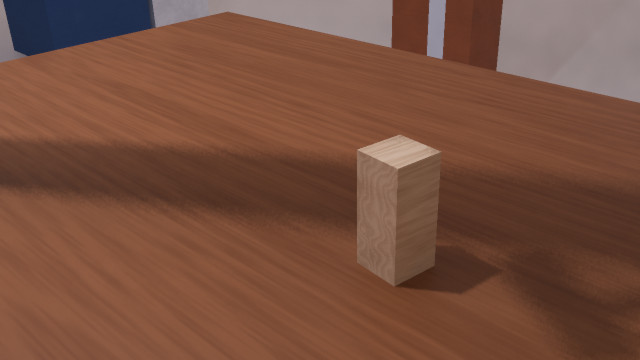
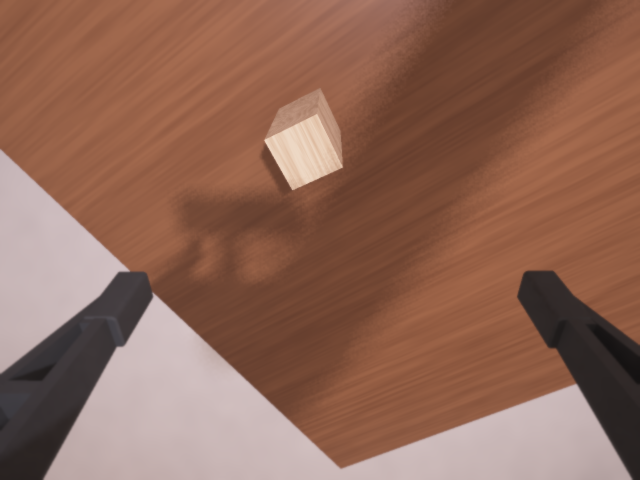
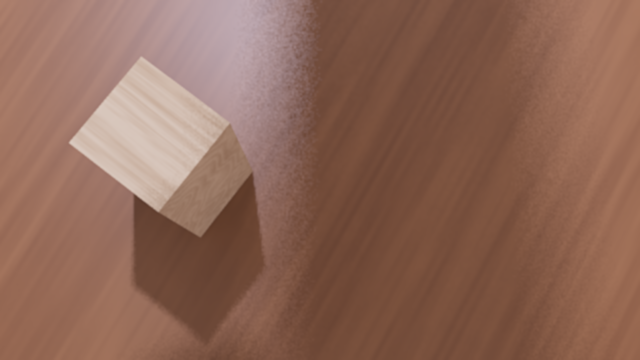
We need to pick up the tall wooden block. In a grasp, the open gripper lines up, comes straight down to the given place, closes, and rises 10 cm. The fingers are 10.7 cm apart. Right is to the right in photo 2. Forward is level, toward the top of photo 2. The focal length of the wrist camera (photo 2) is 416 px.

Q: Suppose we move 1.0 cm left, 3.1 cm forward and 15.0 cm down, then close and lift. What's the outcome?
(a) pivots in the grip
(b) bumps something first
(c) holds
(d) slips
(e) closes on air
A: e

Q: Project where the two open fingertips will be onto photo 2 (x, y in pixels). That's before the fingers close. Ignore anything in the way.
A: (222, 82) and (411, 79)

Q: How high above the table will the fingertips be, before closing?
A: 5.1 cm

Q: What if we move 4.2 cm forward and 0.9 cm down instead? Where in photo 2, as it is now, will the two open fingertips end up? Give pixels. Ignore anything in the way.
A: (130, 134) and (545, 129)

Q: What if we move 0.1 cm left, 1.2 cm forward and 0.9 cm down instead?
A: (152, 234) and (515, 232)

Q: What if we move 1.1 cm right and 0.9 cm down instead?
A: (197, 268) and (546, 268)

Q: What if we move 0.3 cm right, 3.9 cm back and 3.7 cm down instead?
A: (211, 307) and (469, 307)
